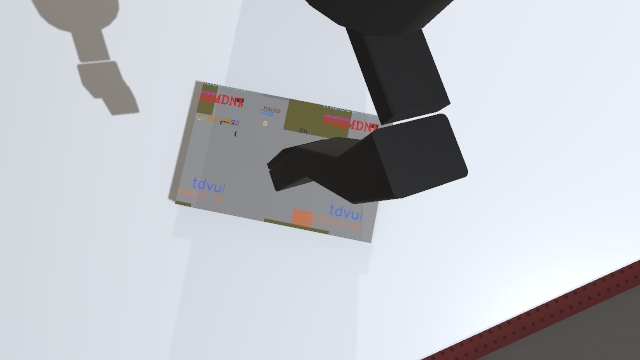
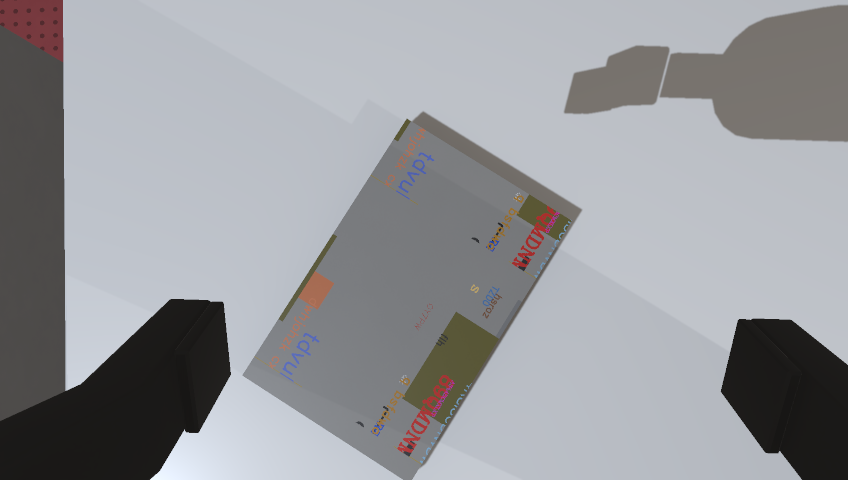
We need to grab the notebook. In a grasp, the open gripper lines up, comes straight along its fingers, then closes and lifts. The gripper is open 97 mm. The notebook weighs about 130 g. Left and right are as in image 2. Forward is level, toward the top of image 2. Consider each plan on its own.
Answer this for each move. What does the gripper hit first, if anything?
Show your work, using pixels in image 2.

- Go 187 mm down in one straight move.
Path of the gripper's tip: (477, 346) to (447, 306)
Height above the table: 181 mm to -6 mm
After 166 mm, a finger hits the notebook at (323, 319).
Answer: The notebook

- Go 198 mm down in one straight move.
Path of the gripper's tip: (477, 346) to (446, 305)
Height above the table: 181 mm to -17 mm
After 166 mm, a finger hits the notebook at (323, 319).
Answer: The notebook
